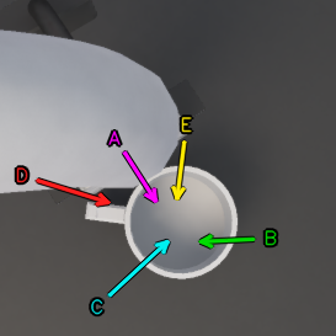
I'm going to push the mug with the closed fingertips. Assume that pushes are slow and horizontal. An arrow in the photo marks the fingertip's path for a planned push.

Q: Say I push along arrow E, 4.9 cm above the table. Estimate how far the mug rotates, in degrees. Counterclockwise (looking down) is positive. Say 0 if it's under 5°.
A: 0
